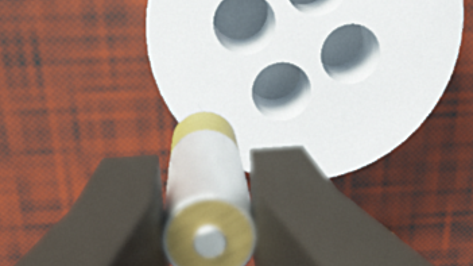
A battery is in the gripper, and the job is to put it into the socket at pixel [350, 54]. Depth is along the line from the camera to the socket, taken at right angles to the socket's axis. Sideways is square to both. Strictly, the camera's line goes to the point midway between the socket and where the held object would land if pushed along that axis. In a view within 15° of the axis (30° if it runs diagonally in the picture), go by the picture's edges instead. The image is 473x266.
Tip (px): (204, 141)
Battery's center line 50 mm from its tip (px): (209, 239)
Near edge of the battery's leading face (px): (190, 113)
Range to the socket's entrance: 16.4 cm
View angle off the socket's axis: 19 degrees
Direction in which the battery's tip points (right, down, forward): [-0.11, -0.31, 0.95]
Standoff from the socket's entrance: 21.3 mm
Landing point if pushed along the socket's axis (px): (203, 111)
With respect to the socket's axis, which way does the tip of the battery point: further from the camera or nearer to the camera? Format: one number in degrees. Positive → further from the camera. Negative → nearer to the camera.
3
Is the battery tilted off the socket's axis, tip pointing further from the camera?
Yes
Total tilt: 4 degrees
